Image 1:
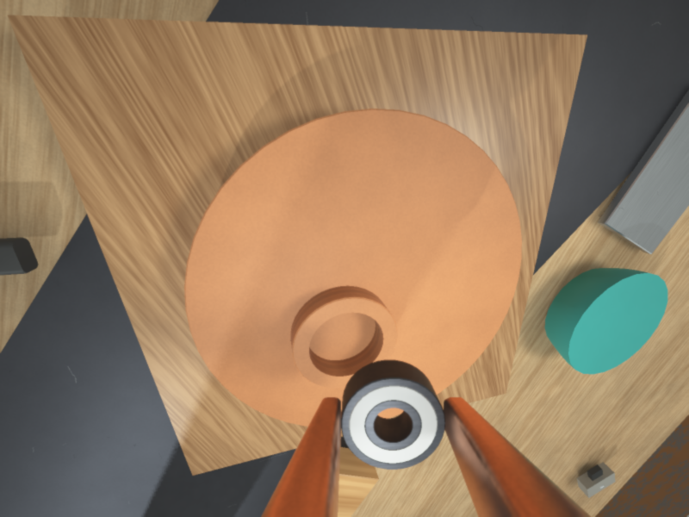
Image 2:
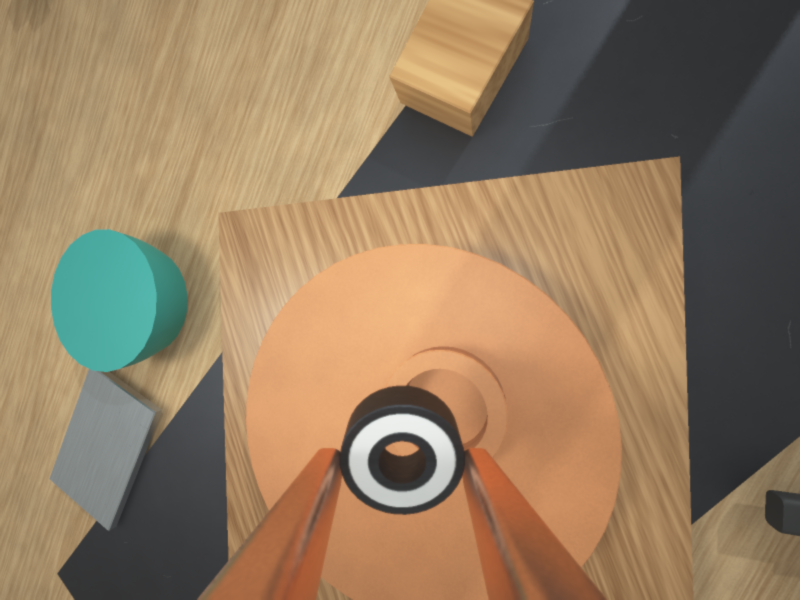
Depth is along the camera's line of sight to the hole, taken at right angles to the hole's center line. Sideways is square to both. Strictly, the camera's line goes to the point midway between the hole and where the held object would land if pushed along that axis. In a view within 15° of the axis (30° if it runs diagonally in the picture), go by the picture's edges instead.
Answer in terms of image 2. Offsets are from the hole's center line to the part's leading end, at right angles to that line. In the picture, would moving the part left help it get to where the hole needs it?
No

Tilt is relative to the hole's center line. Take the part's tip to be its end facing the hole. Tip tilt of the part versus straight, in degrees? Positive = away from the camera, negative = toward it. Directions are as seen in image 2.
-5°

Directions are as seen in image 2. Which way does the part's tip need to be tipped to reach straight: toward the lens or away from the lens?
Away from the lens, by 5°.

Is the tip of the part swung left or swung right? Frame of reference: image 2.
It's swung left.

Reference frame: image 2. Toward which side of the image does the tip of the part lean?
Left

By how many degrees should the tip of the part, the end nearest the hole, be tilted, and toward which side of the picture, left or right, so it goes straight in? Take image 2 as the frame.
18° to the right
